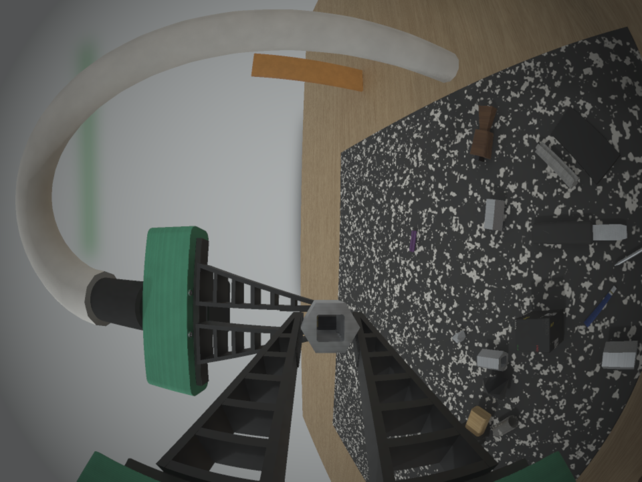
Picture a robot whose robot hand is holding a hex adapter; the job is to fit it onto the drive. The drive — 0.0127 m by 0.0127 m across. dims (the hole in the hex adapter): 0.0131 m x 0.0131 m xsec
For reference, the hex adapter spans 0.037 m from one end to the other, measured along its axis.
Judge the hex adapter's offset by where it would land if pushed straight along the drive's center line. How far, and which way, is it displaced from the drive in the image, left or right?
1.6 mm left
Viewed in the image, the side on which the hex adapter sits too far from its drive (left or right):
Left
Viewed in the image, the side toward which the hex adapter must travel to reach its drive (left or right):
Right
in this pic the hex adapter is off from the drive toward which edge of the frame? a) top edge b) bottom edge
a
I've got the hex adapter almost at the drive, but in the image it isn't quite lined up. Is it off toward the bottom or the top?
top
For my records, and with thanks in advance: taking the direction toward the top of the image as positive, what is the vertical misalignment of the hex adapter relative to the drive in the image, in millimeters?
+4.6 mm
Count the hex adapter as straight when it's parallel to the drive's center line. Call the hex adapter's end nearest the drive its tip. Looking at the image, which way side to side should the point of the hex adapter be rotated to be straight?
Right
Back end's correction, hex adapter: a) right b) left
b
